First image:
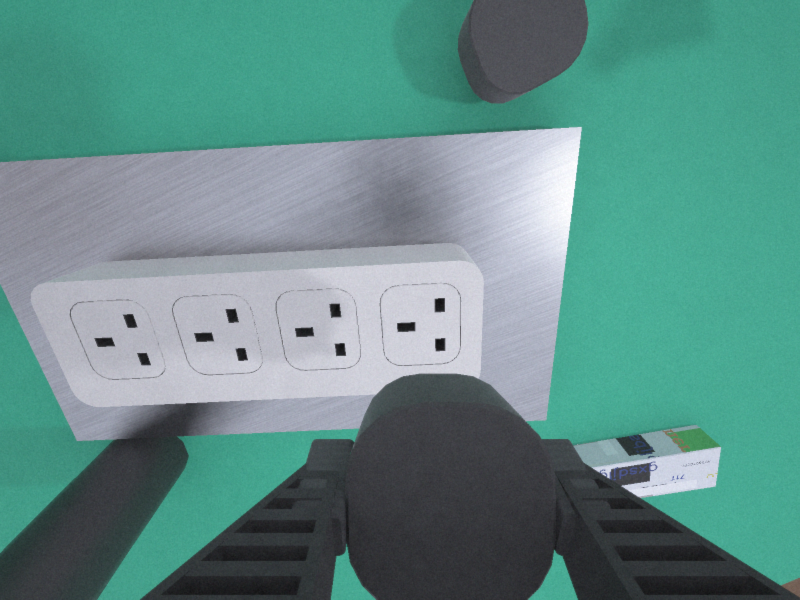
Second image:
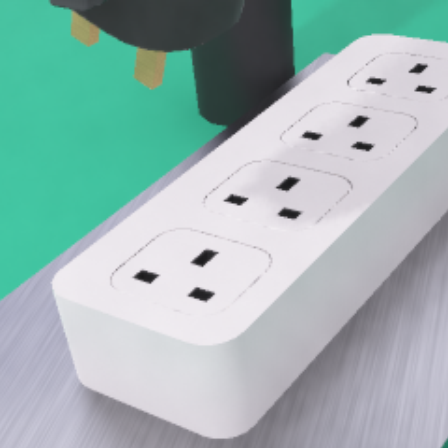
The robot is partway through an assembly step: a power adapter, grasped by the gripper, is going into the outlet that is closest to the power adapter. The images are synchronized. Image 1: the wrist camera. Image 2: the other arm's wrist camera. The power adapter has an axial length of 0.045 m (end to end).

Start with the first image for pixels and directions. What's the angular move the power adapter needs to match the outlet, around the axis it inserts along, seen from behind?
2 degrees counterclockwise

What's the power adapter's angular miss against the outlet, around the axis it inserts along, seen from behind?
2 degrees clockwise

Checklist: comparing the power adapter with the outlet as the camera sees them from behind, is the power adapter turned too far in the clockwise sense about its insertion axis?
Yes

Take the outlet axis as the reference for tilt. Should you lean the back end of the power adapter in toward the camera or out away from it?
away

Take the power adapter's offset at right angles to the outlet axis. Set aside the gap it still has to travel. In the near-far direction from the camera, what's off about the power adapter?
It's too far from the camera.

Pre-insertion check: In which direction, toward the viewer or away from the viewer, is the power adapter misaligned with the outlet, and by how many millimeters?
Away from the viewer, 6.1 mm
